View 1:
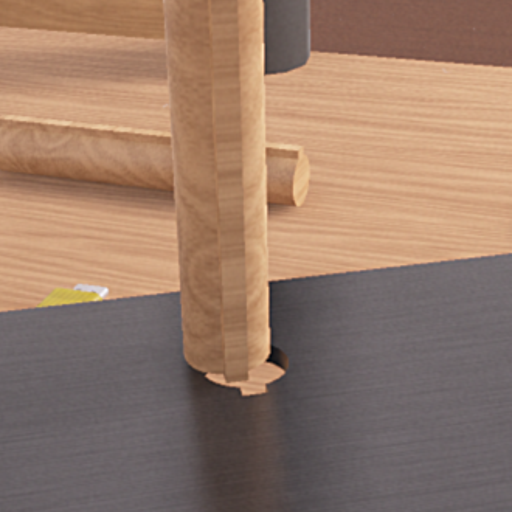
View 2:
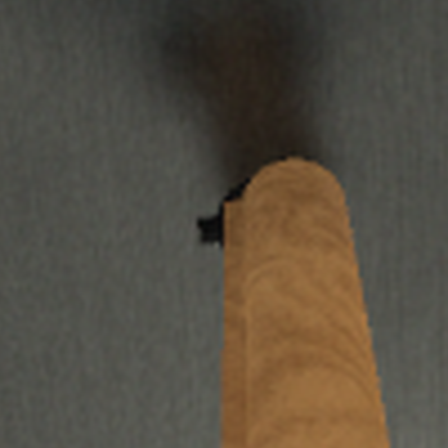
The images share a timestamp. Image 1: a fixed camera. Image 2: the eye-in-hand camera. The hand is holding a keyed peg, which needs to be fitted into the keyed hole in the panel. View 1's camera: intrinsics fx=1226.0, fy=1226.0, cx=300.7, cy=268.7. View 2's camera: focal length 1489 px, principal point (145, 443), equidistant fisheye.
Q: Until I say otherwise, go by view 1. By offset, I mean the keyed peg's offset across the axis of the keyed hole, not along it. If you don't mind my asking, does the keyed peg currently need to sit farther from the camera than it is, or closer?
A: closer
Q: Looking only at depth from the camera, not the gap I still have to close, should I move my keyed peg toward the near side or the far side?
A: Toward the near side.
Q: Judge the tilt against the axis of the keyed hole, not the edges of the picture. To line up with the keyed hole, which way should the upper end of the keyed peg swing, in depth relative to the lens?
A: Away from the lens
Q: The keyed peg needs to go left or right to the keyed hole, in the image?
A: Right
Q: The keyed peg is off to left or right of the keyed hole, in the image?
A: Left
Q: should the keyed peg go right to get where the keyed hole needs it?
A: yes
